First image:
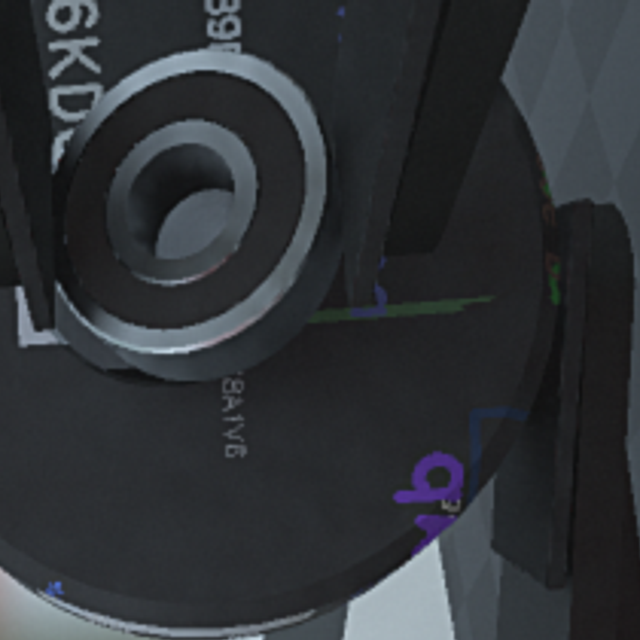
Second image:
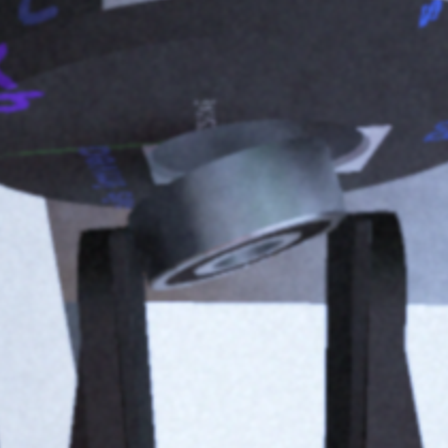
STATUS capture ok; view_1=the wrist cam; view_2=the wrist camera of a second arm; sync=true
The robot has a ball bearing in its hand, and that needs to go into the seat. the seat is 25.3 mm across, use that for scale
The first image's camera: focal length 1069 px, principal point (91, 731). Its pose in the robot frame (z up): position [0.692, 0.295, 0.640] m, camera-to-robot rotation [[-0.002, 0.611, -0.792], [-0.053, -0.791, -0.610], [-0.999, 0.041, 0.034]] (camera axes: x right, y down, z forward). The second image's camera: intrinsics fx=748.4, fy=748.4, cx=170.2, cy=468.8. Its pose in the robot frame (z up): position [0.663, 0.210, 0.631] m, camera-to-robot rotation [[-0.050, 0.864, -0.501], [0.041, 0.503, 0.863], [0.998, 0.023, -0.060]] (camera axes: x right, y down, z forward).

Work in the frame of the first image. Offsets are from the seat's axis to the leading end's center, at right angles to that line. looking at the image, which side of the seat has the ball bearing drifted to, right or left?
right
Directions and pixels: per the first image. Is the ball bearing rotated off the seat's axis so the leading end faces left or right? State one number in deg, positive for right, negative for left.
16
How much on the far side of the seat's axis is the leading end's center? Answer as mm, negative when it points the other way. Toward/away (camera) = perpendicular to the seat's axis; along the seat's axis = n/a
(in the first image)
-1.6
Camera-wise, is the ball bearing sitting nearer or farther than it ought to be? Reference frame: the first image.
nearer
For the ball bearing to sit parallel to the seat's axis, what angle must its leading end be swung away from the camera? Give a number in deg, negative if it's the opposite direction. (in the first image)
-1
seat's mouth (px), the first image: (164, 245)
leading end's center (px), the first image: (206, 242)
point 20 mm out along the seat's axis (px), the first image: (156, 126)
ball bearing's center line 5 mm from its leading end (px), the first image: (191, 219)
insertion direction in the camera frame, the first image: [0.10, 0.00, 1.00]
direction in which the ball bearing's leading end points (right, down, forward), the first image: [0.37, -0.01, 0.93]
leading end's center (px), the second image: (225, 186)
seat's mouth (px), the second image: (256, 156)
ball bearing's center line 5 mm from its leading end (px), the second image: (238, 226)
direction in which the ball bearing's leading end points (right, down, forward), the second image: [-0.32, -0.94, -0.10]
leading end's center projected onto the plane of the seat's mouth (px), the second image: (224, 154)
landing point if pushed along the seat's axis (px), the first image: (206, 260)
